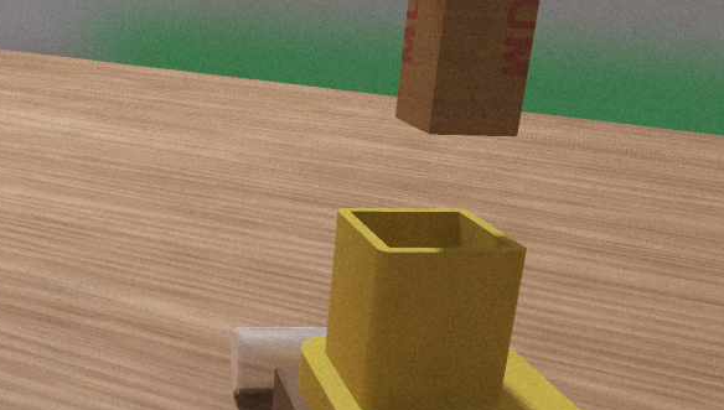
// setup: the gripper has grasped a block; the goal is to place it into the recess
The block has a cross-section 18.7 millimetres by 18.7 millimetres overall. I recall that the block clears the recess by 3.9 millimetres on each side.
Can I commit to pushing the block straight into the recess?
Yes. It's lined up and straight, so guide it straight in.
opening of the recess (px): [427, 228]
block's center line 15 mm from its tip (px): [464, 51]
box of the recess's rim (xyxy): [349, 211, 512, 247]
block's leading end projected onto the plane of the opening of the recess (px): [439, 228]
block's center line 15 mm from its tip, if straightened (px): [464, 51]
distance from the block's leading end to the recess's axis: 2.8 mm
